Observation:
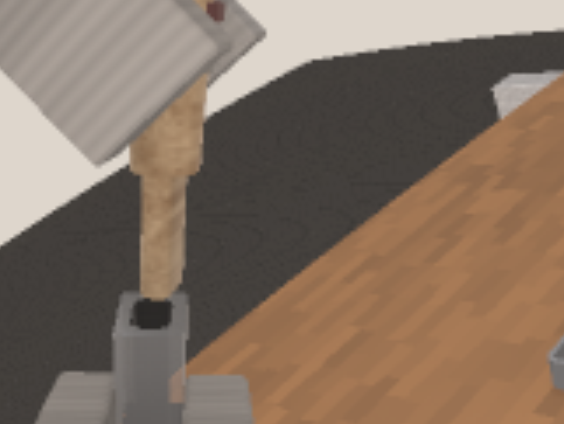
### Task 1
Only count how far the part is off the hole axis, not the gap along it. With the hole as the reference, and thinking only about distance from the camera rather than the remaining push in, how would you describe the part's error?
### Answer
Further from the camera than the target
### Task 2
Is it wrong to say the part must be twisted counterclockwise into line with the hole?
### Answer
No
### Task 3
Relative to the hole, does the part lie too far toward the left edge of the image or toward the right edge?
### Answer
It lies too far toward the right edge.
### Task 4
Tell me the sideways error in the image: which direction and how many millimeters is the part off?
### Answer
Right, 1.3 mm
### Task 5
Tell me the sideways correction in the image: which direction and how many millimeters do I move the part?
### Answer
Left, 1.3 mm
